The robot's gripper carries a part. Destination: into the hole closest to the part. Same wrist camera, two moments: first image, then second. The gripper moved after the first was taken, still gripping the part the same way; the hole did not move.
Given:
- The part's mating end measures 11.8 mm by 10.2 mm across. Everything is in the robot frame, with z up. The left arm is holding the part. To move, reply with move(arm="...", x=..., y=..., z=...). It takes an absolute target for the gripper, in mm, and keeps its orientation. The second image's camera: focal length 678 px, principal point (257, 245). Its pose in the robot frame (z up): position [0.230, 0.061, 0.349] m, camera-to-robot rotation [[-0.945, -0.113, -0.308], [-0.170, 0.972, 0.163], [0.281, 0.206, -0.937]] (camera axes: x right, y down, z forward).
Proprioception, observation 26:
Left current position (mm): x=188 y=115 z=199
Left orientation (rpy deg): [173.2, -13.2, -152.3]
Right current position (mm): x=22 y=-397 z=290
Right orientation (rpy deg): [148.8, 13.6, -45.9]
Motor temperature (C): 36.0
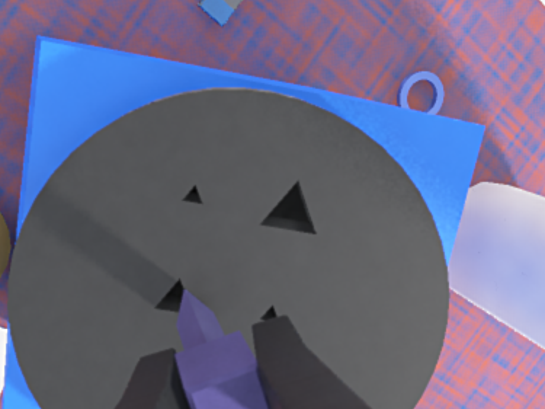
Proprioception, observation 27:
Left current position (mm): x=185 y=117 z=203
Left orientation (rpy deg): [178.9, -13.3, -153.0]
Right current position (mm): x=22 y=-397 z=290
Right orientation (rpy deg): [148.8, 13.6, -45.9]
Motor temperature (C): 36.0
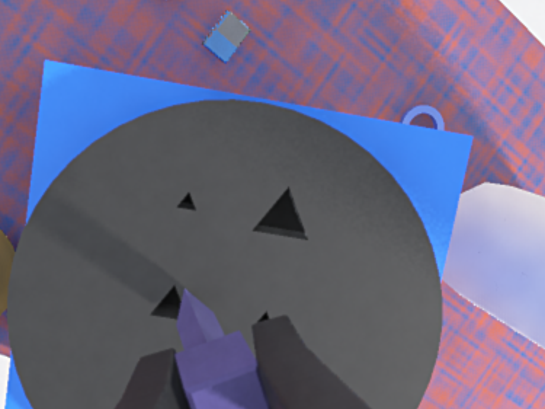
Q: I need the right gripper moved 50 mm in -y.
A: move(arm="right", x=22, y=-447, z=290)
